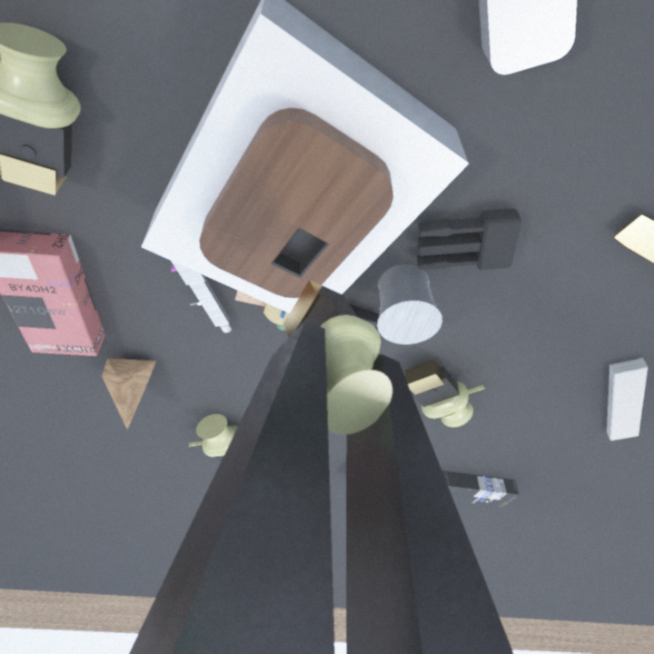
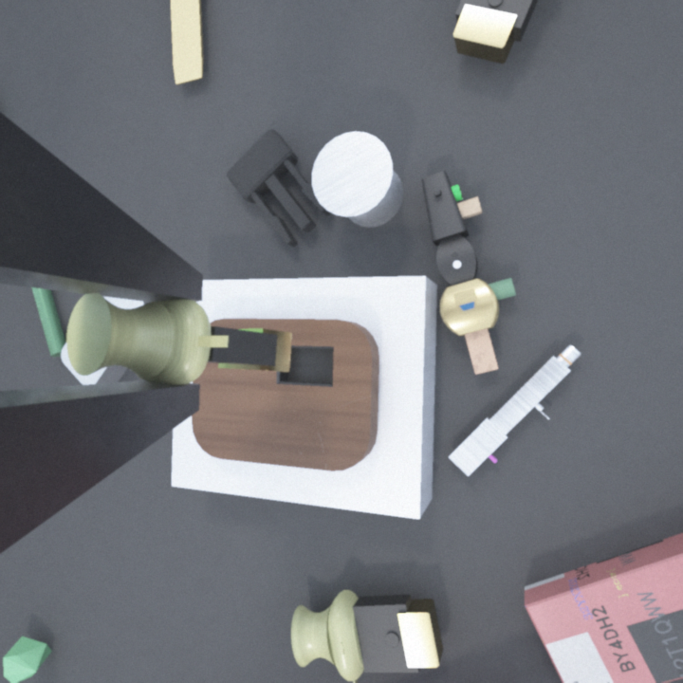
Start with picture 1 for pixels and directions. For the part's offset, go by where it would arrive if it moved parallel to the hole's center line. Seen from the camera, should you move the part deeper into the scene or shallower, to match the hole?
Shallower
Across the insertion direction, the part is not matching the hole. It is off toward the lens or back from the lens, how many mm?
Back from the lens, 2.1 mm.
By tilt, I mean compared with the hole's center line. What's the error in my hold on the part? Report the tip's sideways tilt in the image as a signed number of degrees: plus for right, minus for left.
-14°
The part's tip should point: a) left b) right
b
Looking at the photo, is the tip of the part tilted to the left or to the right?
To the left.
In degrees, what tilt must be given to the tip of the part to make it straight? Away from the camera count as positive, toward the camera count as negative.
-17°
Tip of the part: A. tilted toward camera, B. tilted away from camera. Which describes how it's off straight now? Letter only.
B
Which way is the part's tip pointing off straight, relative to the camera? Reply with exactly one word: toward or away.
away
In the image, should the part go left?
Yes
